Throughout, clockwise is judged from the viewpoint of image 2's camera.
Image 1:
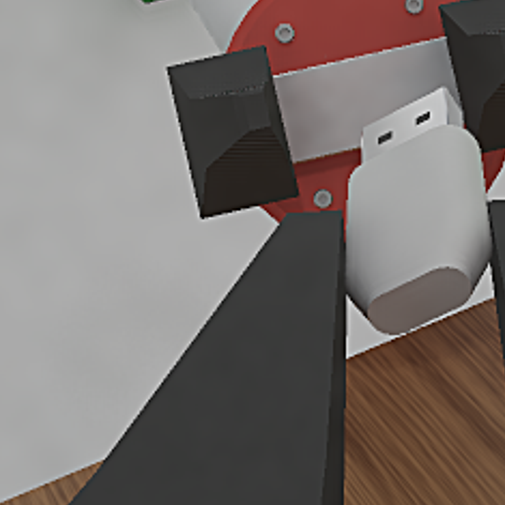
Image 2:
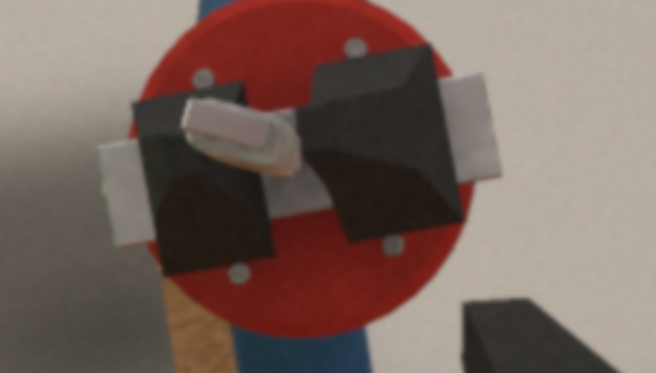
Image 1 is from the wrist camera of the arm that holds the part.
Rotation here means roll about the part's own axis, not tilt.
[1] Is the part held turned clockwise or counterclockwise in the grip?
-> clockwise
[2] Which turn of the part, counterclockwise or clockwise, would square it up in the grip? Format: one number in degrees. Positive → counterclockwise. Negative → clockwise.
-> +26.4
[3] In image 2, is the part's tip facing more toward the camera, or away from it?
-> toward
